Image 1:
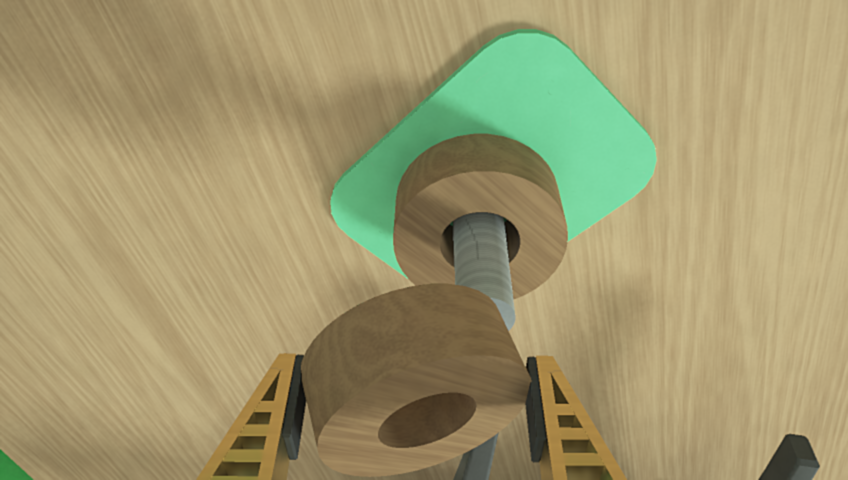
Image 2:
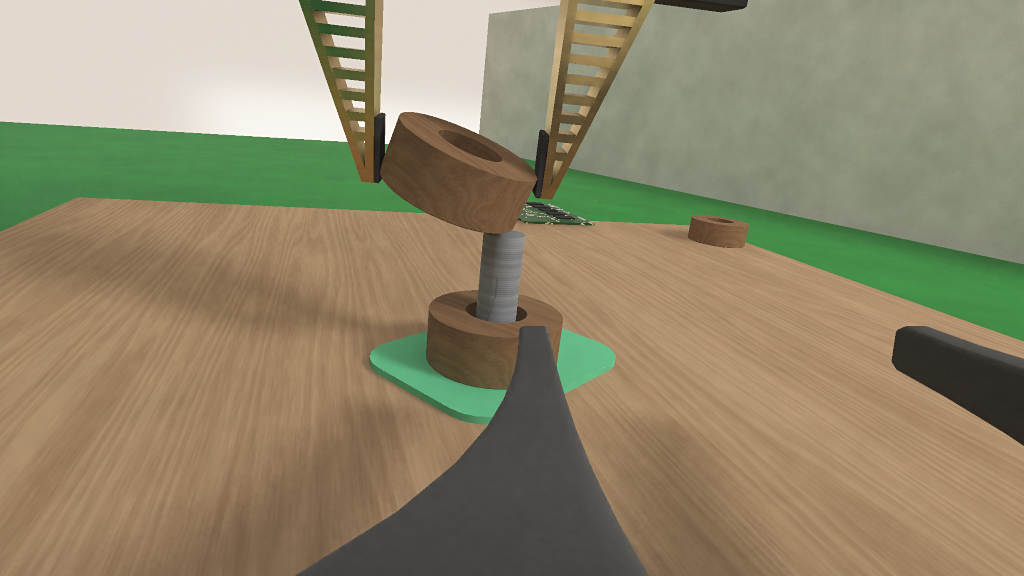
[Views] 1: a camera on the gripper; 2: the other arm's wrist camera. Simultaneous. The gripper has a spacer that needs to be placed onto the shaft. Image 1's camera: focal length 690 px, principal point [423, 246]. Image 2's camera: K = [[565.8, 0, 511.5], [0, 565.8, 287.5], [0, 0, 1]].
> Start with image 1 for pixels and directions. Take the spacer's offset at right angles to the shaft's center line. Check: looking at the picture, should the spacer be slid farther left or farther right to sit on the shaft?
Farther right
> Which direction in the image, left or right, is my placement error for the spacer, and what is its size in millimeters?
Left, 16.0 mm
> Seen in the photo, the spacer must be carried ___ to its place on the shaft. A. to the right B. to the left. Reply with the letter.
A
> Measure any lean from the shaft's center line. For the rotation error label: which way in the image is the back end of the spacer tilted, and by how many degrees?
Right, 18°
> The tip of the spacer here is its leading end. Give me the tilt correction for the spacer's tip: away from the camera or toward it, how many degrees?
Away from the camera, 10°
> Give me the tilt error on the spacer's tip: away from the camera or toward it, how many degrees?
Toward the camera, 10°
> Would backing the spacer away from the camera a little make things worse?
No
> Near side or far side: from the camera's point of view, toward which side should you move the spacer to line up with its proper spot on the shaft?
Far side
